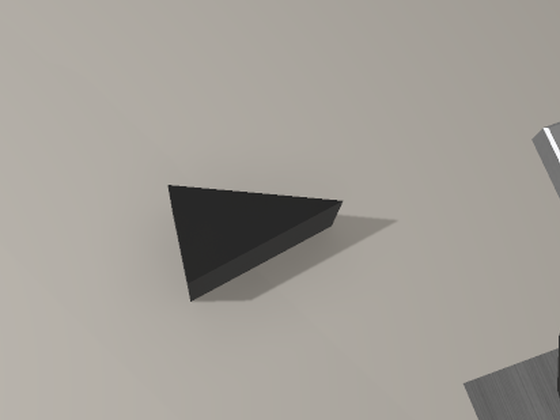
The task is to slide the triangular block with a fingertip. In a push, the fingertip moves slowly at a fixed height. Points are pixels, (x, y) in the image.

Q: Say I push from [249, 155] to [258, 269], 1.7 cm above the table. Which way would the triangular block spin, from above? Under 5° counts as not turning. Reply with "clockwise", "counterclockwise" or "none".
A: clockwise
